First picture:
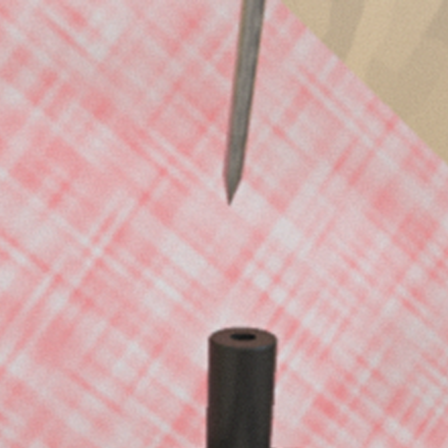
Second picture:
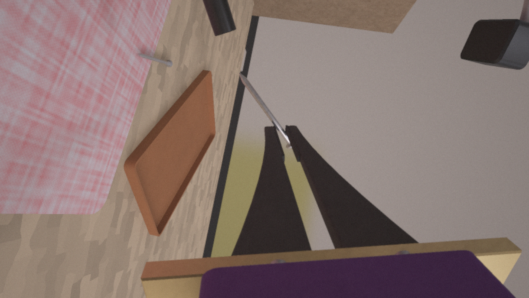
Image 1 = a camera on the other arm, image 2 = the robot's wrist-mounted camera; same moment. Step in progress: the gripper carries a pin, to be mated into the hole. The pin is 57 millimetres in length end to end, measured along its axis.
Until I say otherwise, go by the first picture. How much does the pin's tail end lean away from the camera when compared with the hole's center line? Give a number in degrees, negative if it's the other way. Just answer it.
-18
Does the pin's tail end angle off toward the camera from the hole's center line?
yes
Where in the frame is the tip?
(229, 204)
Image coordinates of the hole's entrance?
(243, 336)
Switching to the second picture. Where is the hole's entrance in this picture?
(225, 33)
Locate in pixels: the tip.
(239, 72)
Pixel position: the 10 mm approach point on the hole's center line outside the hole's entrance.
(231, 51)
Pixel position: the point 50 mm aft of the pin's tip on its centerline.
(285, 136)
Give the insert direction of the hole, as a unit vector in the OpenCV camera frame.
[-0.28, -0.86, -0.43]
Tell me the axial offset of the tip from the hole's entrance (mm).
22.6 mm
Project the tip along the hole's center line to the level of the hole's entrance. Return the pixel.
(226, 32)
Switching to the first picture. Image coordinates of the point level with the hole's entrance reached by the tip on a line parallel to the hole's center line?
(224, 337)
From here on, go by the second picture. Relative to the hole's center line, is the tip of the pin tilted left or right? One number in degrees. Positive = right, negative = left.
-19
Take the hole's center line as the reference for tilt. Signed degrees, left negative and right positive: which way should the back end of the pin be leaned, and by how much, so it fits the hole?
-19°
